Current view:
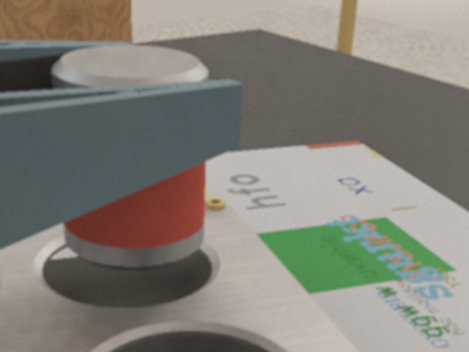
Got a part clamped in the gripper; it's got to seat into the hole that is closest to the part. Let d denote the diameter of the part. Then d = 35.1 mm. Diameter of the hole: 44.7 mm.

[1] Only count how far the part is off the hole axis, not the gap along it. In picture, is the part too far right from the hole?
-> Yes
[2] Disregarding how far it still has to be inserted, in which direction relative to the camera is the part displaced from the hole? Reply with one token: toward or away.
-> toward
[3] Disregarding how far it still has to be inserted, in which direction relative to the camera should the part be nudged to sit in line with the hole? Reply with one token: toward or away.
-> away
